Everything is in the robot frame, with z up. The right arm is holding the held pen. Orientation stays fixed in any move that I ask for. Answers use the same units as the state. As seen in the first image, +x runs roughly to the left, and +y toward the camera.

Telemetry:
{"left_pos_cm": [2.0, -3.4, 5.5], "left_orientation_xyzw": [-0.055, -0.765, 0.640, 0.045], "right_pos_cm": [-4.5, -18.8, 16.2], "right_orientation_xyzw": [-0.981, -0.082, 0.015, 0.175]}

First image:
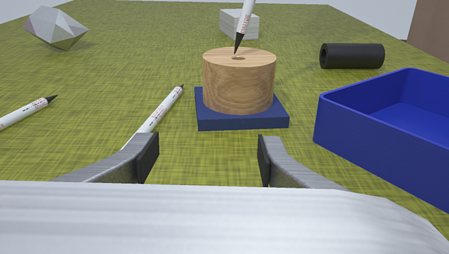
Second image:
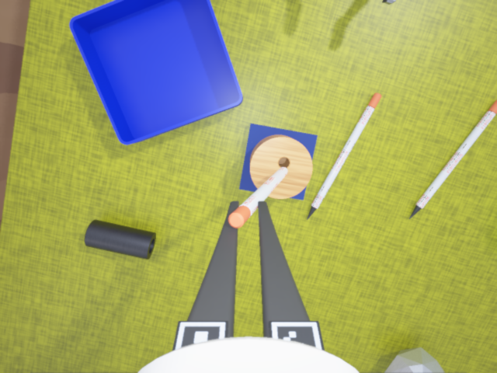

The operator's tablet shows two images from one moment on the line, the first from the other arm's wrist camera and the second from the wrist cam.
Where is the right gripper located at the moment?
[-4.5, -18.8, 16.2]
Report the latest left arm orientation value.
[-0.055, -0.765, 0.640, 0.045]
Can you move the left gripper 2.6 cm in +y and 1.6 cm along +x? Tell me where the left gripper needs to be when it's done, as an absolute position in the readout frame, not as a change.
[3.6, -0.8, 5.5]
